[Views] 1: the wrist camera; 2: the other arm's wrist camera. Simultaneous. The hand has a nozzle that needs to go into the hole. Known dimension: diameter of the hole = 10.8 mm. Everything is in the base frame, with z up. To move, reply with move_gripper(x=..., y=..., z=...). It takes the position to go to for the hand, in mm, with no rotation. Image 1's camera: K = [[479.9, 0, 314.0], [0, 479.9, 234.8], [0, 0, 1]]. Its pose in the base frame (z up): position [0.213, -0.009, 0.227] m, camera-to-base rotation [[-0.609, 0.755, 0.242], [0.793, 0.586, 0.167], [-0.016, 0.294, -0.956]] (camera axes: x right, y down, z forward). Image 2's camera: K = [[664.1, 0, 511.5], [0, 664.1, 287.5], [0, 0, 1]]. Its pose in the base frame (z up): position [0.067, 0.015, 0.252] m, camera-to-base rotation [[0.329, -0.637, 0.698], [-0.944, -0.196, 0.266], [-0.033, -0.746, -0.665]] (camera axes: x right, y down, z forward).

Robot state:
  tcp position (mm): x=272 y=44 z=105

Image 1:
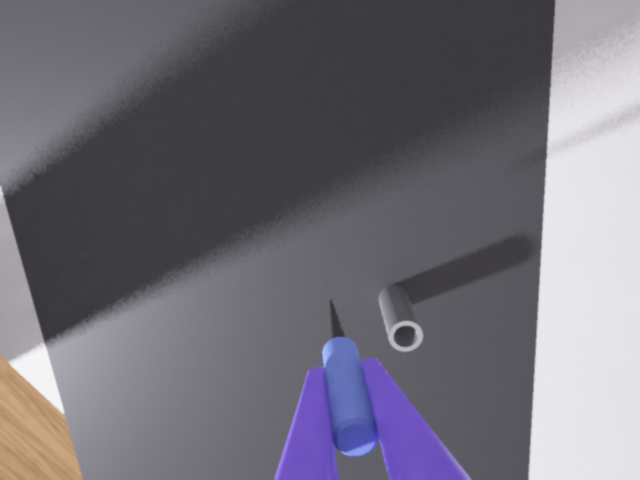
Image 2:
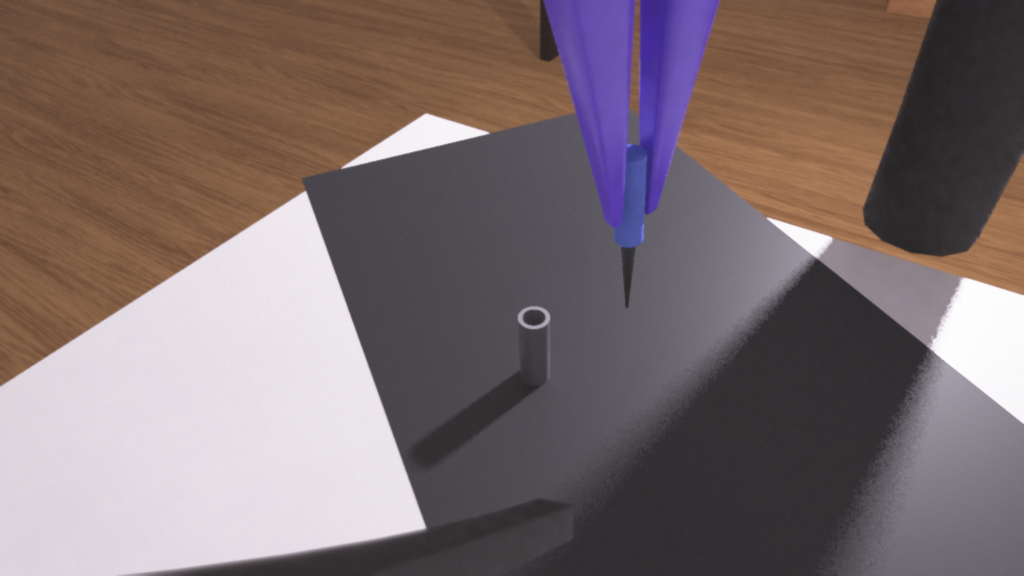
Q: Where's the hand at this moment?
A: x=272 y=44 z=105
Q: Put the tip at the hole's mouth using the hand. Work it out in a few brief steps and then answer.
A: Now at x=272 y=44 z=105
Move by x=-1 y=41 z=-17
x: 272 - 1 = 271
y: 44 + 41 = 85
z: 105 - 17 = 88
So: move_gripper(x=271, y=85, z=88)
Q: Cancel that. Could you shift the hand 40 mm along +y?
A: move_gripper(x=272, y=84, z=105)
